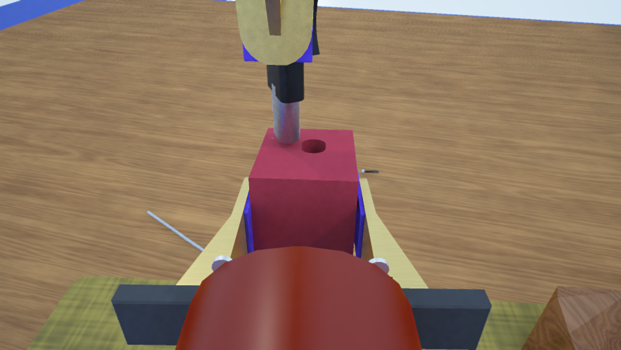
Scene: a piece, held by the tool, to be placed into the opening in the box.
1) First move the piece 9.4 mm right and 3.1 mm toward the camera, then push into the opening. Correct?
Not yet. Tilt the piece's back end 9 degrees away from the camera, pivoting on its tip. Roll it 25 degrees clockwise, as seen from its back end. Then make that move, and slide it straight in.
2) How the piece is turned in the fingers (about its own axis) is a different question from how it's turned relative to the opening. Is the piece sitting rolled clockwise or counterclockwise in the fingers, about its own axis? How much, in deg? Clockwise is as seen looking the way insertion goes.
Counterclockwise, 25 degrees
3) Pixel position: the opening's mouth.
(313, 146)
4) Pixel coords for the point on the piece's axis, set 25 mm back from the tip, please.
(284, 68)
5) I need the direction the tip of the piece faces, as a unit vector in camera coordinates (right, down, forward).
[0.00, 0.80, 0.60]
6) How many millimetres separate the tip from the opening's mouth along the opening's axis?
2.6 mm
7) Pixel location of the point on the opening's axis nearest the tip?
(313, 139)
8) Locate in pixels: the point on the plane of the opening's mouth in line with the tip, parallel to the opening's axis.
(287, 142)
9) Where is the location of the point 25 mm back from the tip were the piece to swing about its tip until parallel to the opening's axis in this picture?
(285, 65)
